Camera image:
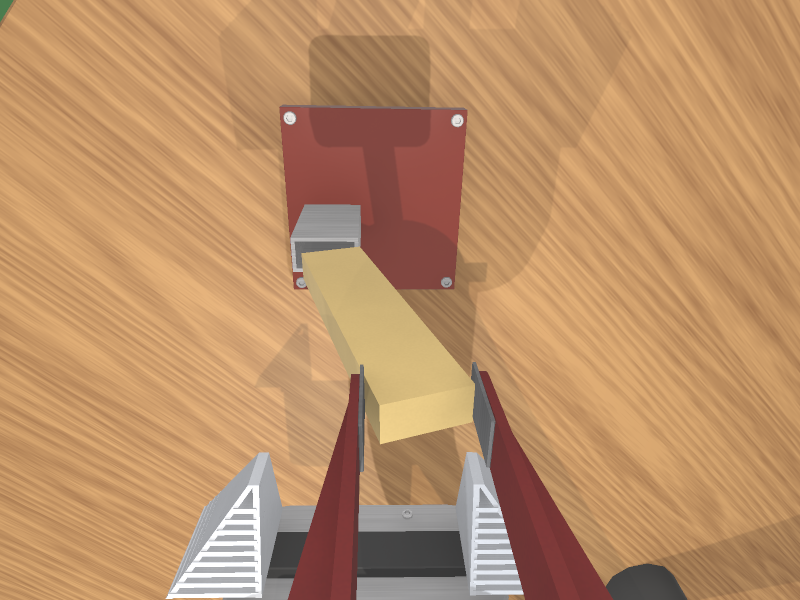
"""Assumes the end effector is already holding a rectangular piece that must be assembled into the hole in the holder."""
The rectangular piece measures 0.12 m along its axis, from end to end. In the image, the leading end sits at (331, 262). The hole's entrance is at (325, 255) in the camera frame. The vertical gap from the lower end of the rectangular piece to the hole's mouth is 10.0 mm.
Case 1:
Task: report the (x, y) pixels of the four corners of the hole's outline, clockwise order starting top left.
(294, 241), (354, 241), (354, 268), (296, 268)
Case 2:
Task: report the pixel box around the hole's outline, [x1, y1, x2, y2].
[294, 241, 354, 268]
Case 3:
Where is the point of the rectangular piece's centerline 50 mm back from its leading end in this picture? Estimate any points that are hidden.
(359, 306)
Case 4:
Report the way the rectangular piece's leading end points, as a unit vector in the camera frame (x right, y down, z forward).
[-0.33, -0.41, 0.85]
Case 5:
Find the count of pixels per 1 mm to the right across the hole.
2.1
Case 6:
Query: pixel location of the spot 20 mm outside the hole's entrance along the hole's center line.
(321, 271)
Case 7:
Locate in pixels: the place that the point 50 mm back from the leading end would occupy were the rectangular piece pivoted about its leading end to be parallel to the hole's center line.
(322, 311)
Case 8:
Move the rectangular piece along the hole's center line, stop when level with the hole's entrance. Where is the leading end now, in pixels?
(333, 255)
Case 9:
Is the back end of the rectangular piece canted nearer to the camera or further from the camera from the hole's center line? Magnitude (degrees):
Nearer, 5°
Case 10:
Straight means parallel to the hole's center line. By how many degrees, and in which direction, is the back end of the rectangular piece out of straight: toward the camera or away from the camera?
5°, toward the camera
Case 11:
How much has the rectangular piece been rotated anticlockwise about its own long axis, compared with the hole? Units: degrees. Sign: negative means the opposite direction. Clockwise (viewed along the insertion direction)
1
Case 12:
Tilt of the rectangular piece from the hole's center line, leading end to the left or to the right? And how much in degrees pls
Left, 16°
